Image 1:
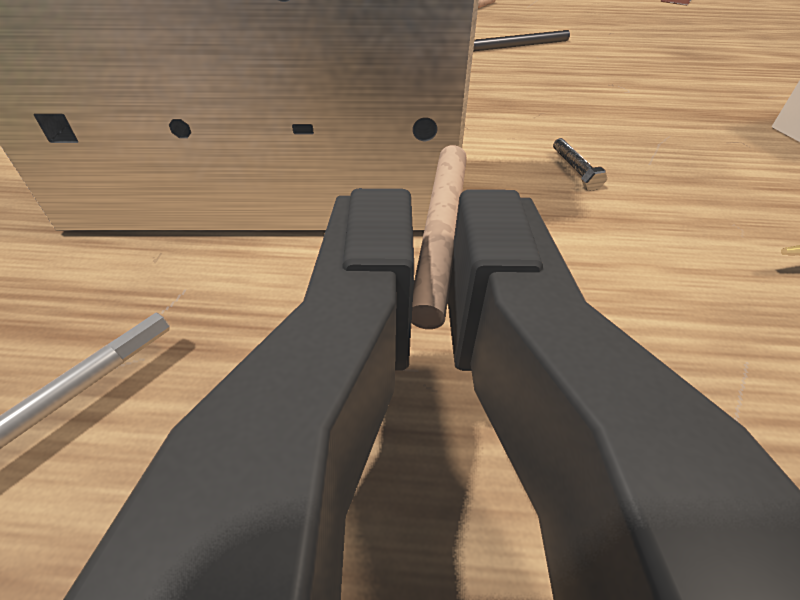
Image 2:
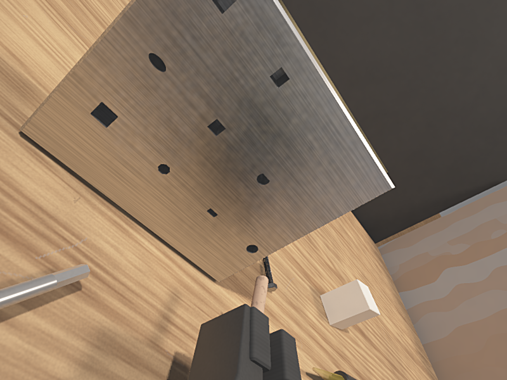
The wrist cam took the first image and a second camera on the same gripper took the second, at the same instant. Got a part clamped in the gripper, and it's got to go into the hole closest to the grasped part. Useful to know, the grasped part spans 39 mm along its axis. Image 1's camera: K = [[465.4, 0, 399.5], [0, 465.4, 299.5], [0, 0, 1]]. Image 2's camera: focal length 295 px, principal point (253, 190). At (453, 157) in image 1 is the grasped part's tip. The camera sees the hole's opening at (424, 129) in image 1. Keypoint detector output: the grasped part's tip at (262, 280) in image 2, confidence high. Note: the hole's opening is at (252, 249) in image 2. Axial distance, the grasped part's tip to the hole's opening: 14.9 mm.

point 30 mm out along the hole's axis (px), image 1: (433, 212)
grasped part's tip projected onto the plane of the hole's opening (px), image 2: (261, 252)
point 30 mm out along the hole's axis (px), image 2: (251, 309)
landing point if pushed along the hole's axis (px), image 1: (446, 121)
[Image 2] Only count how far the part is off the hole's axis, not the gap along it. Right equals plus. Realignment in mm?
-4.1 mm
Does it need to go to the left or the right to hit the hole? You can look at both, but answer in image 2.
left
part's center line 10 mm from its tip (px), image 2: (258, 299)
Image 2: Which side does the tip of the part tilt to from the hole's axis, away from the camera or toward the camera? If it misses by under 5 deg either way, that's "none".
away
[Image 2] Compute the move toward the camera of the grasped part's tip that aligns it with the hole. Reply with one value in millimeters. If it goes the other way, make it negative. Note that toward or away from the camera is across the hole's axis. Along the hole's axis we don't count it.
2.5
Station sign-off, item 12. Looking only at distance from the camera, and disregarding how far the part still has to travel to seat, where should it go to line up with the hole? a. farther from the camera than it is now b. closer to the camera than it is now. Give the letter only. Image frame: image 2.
b
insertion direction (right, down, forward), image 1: [-0.01, -0.72, 0.69]
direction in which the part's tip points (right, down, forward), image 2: [0.15, -0.46, 0.87]
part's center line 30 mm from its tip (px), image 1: (434, 269)
